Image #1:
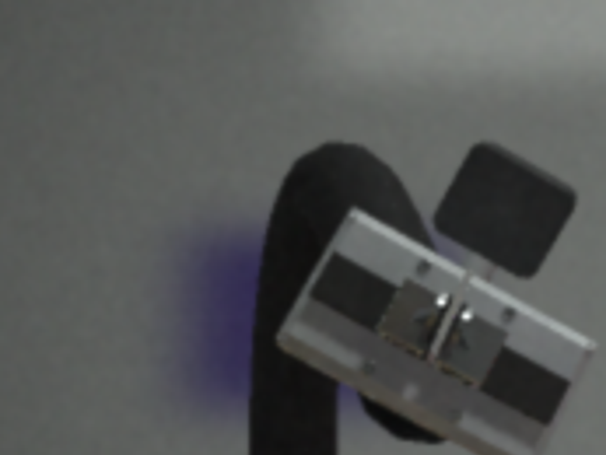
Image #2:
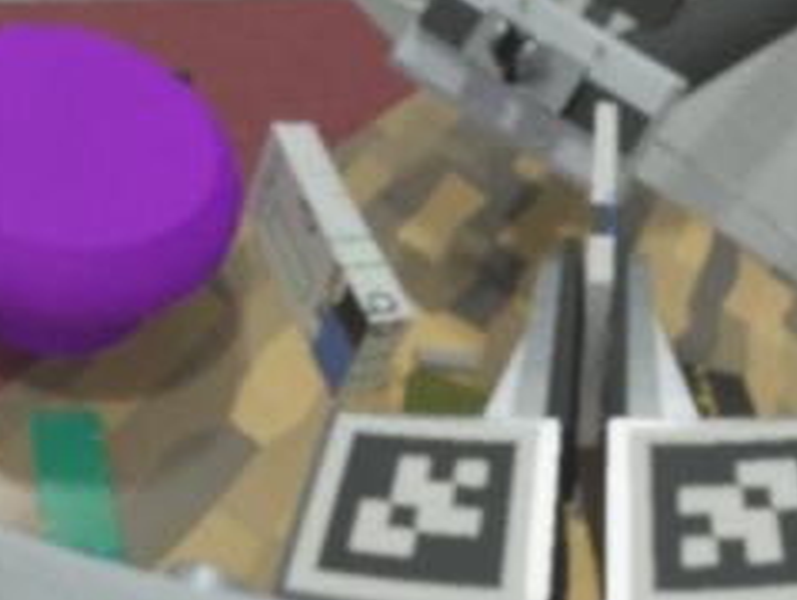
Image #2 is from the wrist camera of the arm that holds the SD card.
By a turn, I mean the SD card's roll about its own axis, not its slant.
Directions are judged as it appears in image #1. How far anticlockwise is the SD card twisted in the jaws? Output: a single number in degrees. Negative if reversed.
4.7
